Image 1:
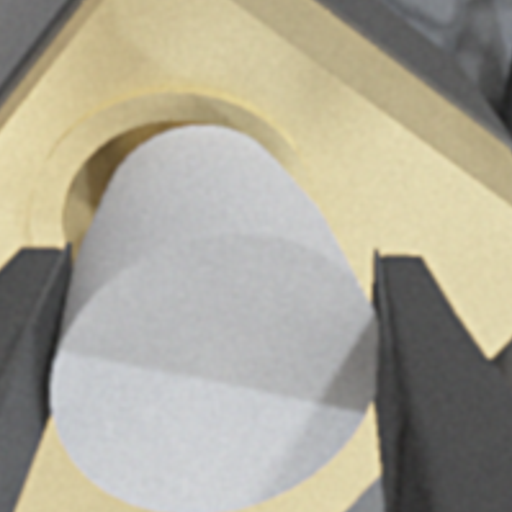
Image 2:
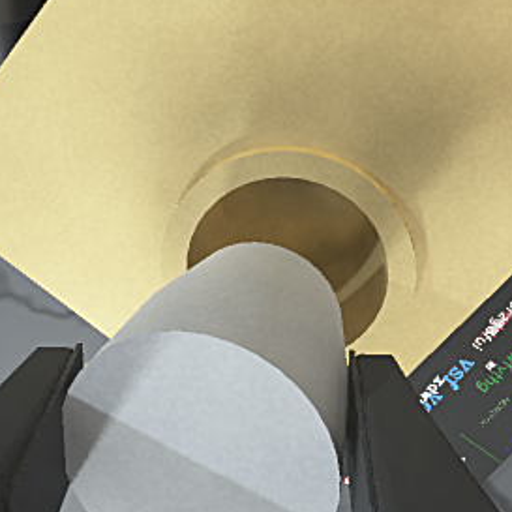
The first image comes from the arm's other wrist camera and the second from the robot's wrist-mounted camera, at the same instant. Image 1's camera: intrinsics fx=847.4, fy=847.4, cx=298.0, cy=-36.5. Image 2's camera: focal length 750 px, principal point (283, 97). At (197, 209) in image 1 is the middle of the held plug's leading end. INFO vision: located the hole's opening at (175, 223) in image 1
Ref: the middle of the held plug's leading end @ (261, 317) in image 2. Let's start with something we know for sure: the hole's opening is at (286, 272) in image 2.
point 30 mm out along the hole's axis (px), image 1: (155, 393)
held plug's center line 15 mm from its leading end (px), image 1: (208, 283)
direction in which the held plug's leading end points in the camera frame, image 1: [-0.19, -0.26, 0.95]
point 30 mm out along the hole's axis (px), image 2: (261, 406)
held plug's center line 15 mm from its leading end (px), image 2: (232, 380)
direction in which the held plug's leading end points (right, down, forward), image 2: [0.21, -0.24, 0.95]
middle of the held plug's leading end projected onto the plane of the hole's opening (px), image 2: (265, 300)
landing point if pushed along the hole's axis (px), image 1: (198, 190)
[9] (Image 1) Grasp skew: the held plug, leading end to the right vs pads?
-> no
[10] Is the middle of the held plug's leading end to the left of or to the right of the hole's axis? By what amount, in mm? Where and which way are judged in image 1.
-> 2.5 mm right
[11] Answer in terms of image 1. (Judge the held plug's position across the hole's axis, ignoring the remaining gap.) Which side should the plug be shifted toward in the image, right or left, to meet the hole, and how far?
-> Left, 2.5 mm
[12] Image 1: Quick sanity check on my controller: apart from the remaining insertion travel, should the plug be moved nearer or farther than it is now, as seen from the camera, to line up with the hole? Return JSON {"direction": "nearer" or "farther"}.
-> {"direction": "farther"}
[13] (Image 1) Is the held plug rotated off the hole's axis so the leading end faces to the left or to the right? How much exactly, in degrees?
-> 7° left
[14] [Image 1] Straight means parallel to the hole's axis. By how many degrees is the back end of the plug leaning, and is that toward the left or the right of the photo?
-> 7°, toward the right.
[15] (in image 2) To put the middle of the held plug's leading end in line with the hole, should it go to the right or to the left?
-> right
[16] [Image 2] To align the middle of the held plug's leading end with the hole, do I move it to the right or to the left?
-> right
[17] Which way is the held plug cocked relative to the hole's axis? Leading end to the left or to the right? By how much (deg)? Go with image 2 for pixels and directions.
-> 7° right
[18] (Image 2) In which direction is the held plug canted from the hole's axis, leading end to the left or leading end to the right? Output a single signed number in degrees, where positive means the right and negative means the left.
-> 7
